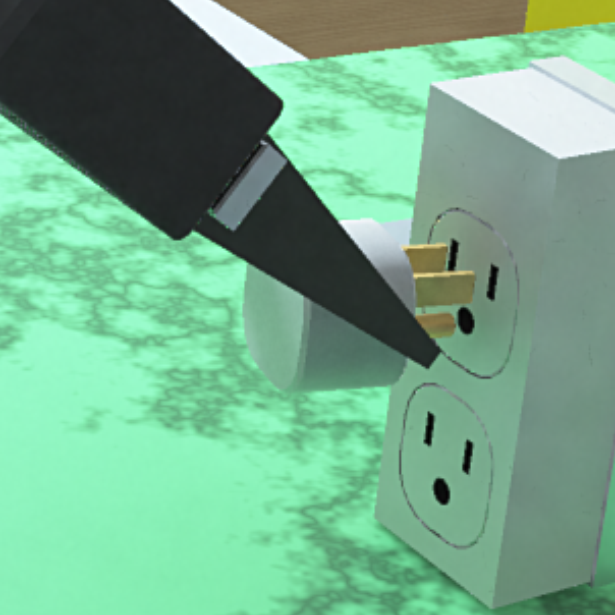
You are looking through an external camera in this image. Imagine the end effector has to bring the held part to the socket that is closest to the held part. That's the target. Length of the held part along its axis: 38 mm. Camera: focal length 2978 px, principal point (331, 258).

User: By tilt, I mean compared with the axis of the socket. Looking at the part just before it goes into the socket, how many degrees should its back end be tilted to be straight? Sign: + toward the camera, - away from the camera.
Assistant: +10°

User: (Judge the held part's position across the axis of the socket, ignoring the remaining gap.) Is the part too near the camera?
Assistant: Yes

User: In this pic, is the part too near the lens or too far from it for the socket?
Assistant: Too near

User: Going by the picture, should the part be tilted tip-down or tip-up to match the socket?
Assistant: tip-up

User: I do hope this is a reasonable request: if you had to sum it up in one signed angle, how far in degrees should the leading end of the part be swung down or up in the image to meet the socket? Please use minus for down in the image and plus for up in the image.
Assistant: +7°
